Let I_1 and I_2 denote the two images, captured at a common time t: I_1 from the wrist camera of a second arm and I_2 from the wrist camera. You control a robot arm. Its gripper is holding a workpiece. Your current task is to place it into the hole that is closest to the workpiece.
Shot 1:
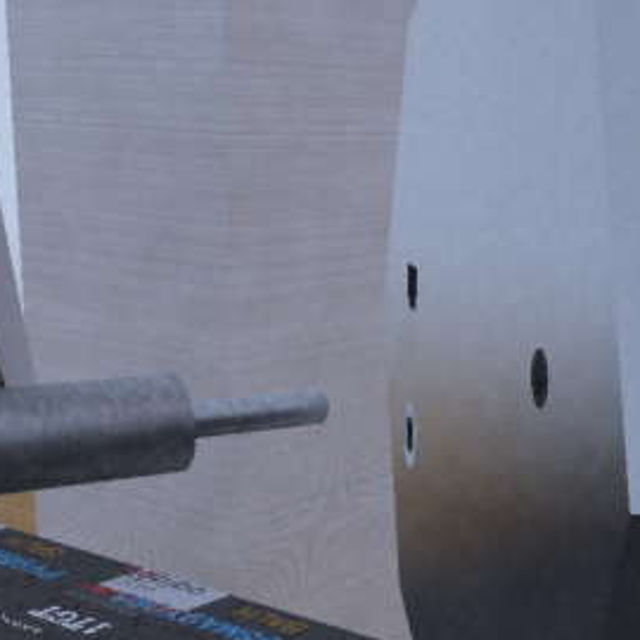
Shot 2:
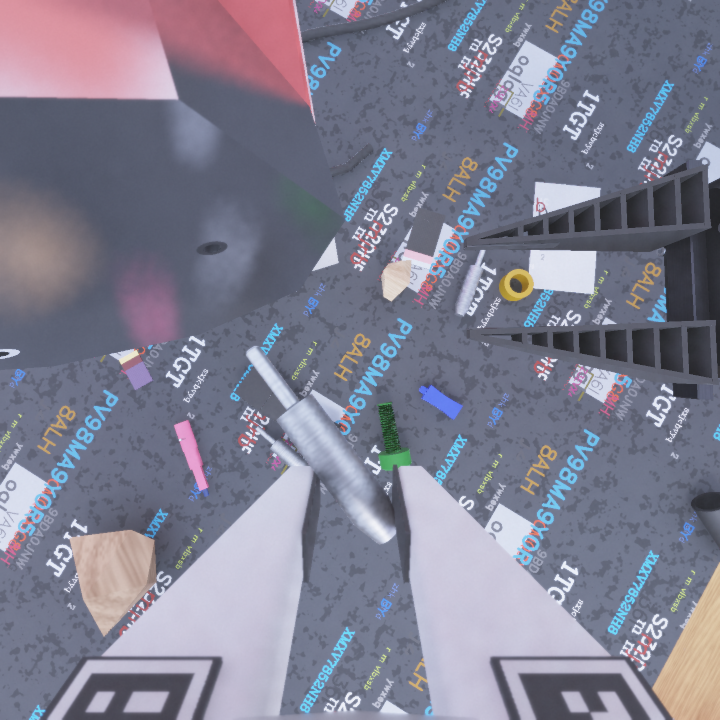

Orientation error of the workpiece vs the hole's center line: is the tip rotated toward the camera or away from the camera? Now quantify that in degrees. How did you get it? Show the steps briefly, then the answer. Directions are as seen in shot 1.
If it were straight, the workpiece would be seen about 83° from end-on
It's seen about 64° from end-on
Its back end leans 83 - 64 = 19° toward the camera, so its tip points away from the camera
So: Away, 19°
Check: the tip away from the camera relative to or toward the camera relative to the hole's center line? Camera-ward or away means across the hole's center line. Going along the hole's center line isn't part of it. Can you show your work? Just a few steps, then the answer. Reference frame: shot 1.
Shot 1: tip at [323, 406], hole at [539, 378]
Shot 2: tip at [251, 349], hole at [212, 248]
Let g be the gap along the axis, d the offset away from shot 1's camera, and s the offset downward in shot 1
s ≈ 2.9 mm
In shot 1 it looks 25.2 mm out along the axis: 0.96 g + 0.28 d = 25.2
In shot 2 it looks 2.1 mm across the axis (right is positive): -0.89 d + 0.45 s = 2.1
Solving: g = 26.5 mm, d = -0.9 mm
So: Toward
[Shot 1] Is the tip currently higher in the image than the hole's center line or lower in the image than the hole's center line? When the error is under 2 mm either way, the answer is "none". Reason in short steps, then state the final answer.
Tip at [323, 406], hole at [539, 378]
Gap along the axis ≈ 26.5 mm
Pushed straight in, it lands at [542, 402]
Its miss has a component of 24.0 px down in the image
Scale that way ≈ 8.25 px/mm
Offset = 24.0 / 8.25 = 2.9 mm
So: Lower
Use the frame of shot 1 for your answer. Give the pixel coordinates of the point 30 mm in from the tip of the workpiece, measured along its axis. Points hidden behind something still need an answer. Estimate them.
[67, 434]
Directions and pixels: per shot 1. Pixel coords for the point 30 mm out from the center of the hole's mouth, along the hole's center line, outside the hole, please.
[291, 381]
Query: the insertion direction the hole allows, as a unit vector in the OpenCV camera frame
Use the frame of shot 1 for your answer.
[0.97, -0.04, 0.25]
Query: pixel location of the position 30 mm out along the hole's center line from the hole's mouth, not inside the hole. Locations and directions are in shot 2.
[246, 363]
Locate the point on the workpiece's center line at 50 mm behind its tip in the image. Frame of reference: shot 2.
[372, 511]
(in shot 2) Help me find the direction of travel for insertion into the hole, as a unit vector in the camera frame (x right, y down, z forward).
[-0.30, -0.95, 0.06]
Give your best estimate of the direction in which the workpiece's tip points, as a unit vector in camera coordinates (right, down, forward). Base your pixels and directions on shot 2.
[-0.60, -0.80, 0.04]
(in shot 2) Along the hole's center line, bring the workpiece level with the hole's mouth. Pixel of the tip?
[221, 250]
